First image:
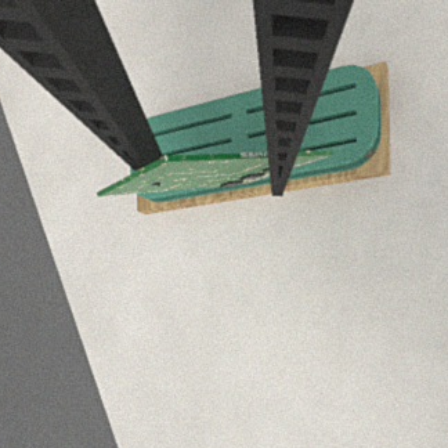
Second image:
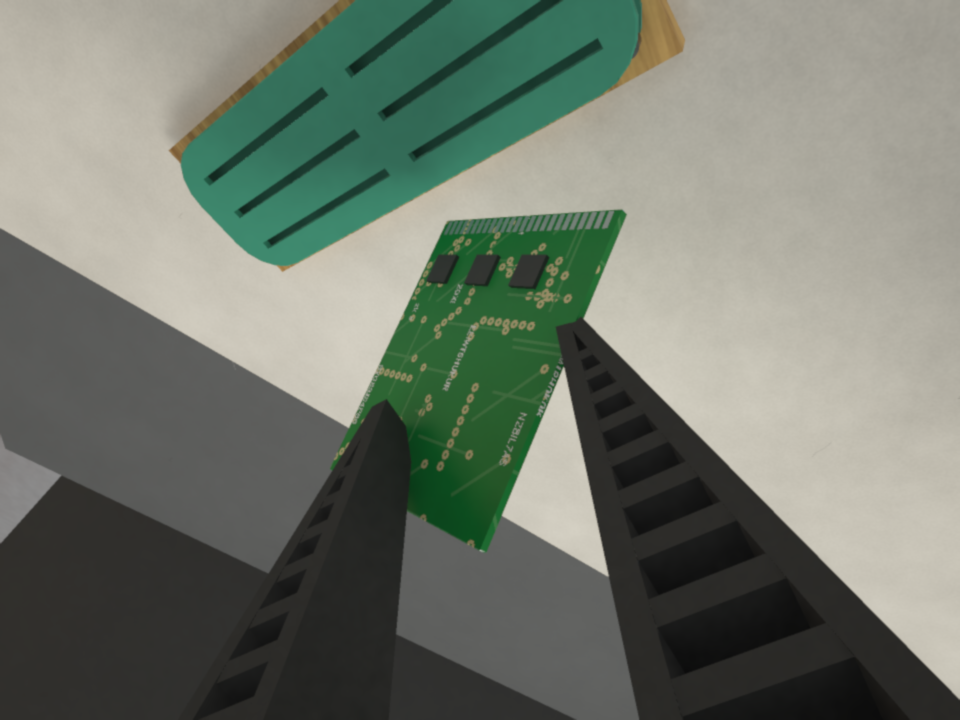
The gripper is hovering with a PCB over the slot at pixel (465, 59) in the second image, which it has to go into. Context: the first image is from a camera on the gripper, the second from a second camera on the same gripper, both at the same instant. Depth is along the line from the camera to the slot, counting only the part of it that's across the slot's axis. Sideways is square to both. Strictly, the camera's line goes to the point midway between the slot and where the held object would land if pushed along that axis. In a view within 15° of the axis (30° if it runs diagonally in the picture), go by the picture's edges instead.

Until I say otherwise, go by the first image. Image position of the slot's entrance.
(298, 125)
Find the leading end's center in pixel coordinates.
(284, 168)
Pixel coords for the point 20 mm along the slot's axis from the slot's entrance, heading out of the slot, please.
(279, 101)
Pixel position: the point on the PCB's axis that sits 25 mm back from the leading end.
(232, 172)
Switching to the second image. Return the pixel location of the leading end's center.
(524, 217)
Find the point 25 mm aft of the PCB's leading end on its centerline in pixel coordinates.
(476, 323)
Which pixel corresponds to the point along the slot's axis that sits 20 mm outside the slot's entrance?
(433, 98)
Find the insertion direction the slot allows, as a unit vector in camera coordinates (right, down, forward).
[0.29, -0.68, 0.67]
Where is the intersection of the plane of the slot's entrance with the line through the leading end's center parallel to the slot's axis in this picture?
(547, 165)
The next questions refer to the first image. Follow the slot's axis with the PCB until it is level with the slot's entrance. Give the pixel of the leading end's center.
(306, 188)
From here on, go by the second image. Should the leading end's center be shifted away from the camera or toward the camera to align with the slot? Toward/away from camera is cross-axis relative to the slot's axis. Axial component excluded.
toward
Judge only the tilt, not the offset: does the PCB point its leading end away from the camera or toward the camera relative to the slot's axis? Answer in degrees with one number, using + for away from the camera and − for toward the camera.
-31
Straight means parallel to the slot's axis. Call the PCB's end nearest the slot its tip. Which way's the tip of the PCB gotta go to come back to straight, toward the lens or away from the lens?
Away
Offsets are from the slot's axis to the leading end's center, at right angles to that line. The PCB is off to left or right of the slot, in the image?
Right
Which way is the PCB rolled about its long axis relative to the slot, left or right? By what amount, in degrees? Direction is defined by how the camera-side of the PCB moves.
1 deg right
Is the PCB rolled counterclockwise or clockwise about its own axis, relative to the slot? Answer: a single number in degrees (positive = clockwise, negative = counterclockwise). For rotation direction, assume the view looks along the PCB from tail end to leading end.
1
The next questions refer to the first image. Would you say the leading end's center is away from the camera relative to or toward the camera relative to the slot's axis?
toward
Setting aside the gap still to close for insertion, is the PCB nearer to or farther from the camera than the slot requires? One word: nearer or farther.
nearer
